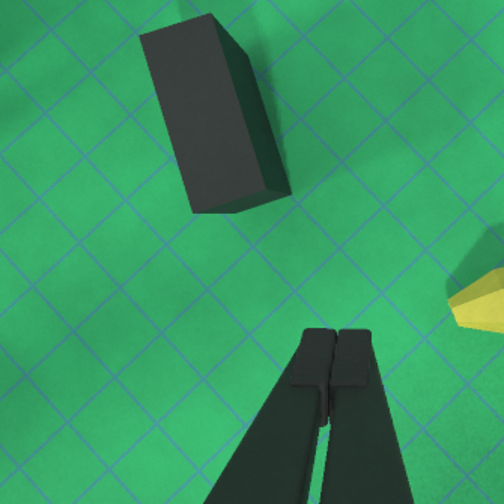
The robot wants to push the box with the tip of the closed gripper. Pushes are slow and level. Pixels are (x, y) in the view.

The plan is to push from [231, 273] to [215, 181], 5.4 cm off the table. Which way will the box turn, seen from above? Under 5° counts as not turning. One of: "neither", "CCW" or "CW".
neither
